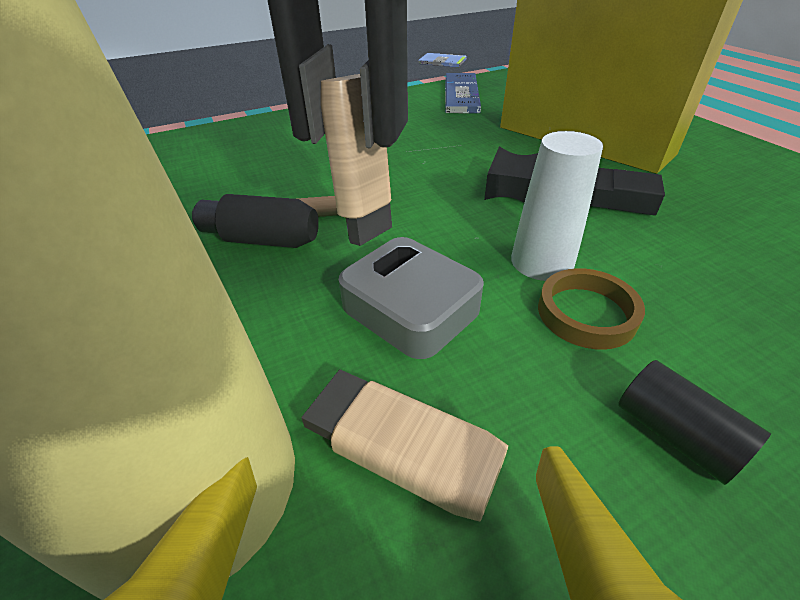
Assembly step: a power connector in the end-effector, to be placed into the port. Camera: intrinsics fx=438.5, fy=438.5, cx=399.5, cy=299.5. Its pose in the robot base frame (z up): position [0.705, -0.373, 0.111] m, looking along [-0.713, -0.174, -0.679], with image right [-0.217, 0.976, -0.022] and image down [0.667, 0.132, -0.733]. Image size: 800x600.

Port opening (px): (394, 259)
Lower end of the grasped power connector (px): (368, 234)
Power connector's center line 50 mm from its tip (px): (350, 82)
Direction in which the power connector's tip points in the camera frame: [0.07, 0.85, 0.52]
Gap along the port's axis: 5.9 mm
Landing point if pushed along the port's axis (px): (369, 247)
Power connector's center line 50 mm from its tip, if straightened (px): (356, 88)
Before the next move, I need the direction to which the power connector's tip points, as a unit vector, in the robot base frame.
[0.18, 0.09, -0.98]
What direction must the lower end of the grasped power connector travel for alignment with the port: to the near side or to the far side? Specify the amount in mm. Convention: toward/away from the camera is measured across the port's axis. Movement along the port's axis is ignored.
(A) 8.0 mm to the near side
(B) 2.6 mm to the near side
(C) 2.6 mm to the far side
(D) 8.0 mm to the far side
A
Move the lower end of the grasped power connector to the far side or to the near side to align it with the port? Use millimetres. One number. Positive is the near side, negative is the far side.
8.0
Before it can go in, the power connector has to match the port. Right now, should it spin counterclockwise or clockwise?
clockwise
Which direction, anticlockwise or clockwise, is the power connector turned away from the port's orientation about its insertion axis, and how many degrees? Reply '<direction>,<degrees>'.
anticlockwise,7
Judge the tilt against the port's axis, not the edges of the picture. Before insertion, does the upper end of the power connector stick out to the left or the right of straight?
left
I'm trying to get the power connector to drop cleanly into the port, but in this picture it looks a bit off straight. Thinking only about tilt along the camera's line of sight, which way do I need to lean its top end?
Toward the camera
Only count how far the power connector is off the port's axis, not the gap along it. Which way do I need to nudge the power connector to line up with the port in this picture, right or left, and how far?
Right, 8.7 mm
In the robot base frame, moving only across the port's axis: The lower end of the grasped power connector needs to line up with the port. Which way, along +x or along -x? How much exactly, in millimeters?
+x, 5.2 mm
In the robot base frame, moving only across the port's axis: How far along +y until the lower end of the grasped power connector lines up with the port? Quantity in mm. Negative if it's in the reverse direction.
10.6
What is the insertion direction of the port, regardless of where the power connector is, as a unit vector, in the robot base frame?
[0.00, 0.00, -1.00]
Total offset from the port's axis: 11.8 mm
